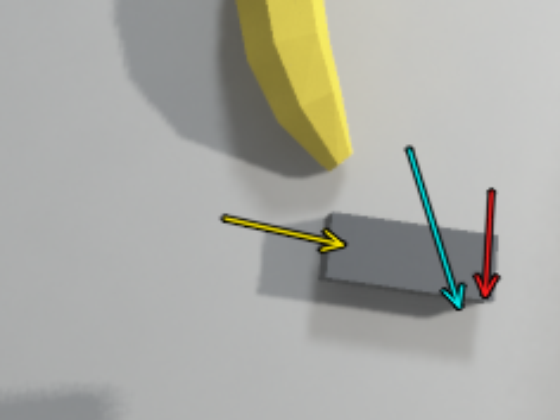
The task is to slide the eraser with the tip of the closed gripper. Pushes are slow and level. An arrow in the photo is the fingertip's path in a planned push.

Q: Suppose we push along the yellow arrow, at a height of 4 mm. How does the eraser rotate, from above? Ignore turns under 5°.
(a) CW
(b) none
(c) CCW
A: b
